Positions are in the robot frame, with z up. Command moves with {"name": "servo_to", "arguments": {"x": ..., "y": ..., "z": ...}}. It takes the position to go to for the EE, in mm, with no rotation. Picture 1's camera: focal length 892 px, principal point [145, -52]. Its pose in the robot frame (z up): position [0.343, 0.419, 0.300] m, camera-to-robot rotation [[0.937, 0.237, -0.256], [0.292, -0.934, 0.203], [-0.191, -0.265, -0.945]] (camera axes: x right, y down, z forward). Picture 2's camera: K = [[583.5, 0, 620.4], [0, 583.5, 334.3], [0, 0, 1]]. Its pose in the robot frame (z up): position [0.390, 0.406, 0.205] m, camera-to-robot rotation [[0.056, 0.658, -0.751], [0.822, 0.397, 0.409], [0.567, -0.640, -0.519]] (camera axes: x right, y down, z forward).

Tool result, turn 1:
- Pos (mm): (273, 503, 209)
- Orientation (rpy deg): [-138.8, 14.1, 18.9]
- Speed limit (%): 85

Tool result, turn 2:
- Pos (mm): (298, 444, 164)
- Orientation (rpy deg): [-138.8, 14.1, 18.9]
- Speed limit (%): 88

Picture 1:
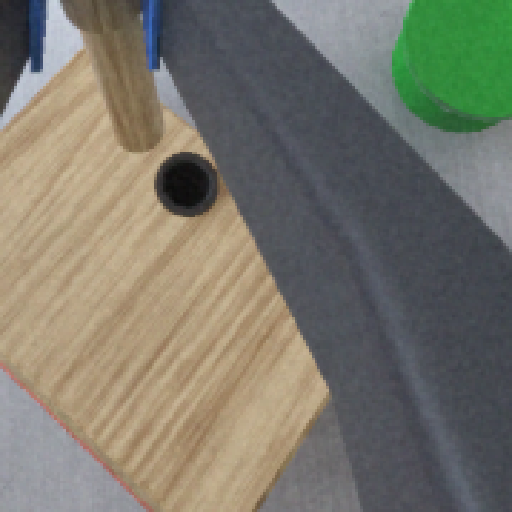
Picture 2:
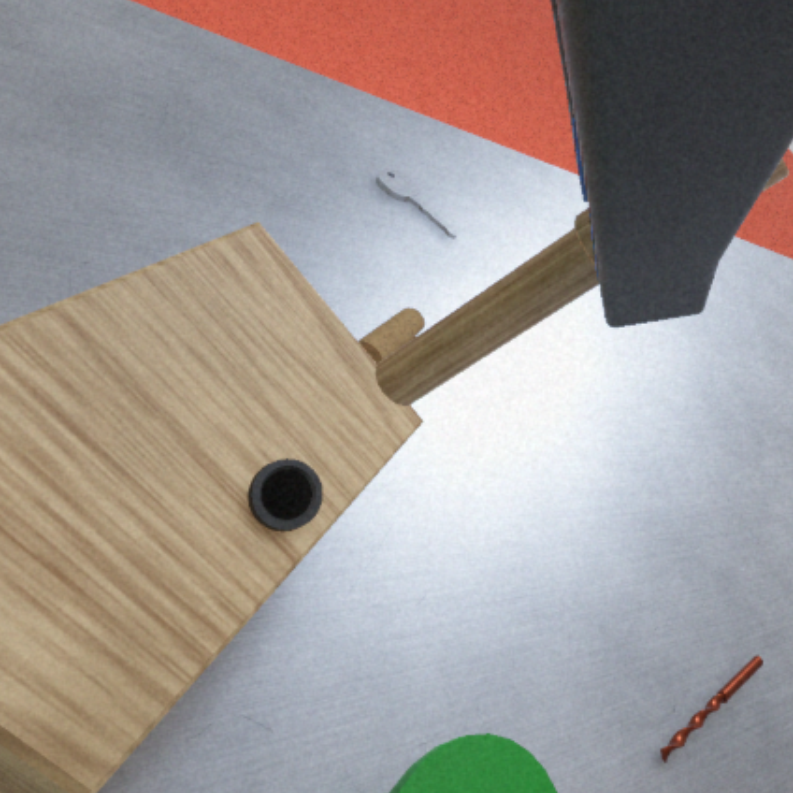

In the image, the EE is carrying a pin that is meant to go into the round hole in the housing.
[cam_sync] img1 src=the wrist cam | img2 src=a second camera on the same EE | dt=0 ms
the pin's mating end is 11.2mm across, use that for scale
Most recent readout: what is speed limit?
88%
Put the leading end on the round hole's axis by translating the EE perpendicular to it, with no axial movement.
{"name": "servo_to", "arguments": {"x": 311, "y": 448, "z": 161}}
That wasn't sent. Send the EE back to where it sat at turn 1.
{"name": "servo_to", "arguments": {"x": 273, "y": 503, "z": 209}}
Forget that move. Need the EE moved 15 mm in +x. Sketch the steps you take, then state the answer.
Now at (298, 444, 164)
Move by (15, 0, 0)
x: 298 + 15 = 313
y: 444 + 0 = 444
z: 164 + 0 = 164
Answer: {"name": "servo_to", "arguments": {"x": 313, "y": 444, "z": 164}}
